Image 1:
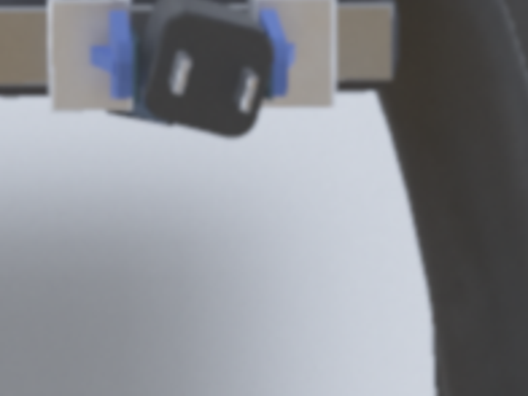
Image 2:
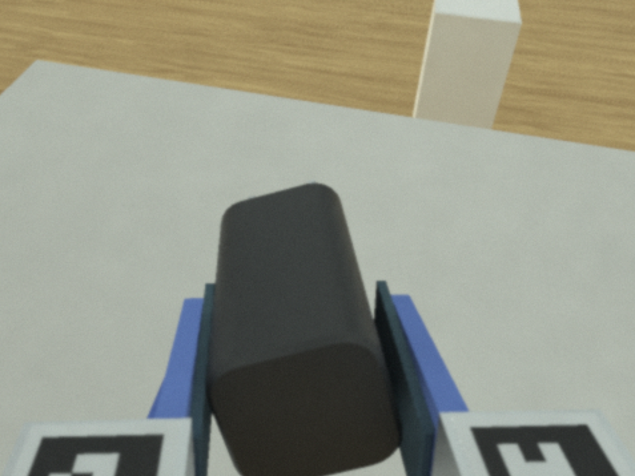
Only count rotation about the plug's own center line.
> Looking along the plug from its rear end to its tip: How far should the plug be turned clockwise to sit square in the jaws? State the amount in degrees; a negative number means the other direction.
+16
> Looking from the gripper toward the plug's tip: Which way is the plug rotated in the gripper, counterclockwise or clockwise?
Counterclockwise
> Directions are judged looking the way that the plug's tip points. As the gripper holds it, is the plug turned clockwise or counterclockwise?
Counterclockwise
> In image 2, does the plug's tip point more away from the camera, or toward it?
Away
